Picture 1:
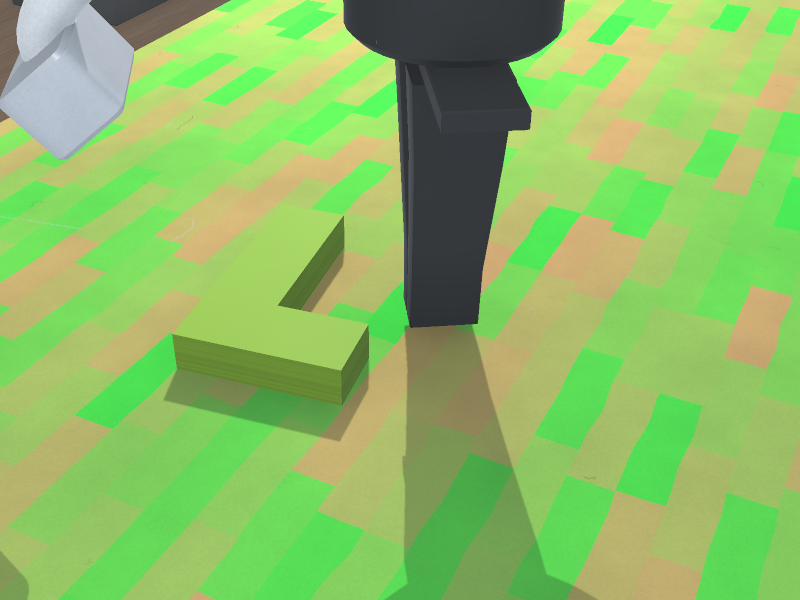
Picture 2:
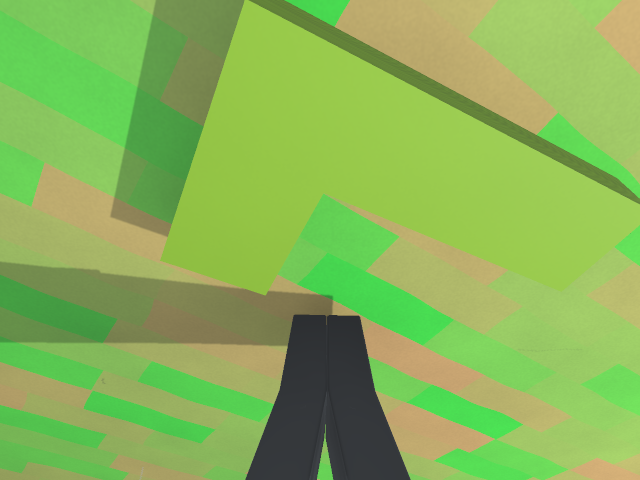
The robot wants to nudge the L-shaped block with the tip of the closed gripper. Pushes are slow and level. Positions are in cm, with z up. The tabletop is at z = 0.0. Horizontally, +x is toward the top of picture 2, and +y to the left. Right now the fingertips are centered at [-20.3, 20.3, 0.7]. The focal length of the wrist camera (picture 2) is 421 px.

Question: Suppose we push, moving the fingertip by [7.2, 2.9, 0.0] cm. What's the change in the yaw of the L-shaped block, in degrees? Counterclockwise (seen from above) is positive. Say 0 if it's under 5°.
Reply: -57

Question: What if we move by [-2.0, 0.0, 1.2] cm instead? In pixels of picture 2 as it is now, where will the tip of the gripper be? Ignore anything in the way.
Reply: [325, 415]

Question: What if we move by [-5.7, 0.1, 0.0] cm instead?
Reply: [320, 438]

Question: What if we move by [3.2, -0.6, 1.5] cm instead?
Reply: [353, 304]
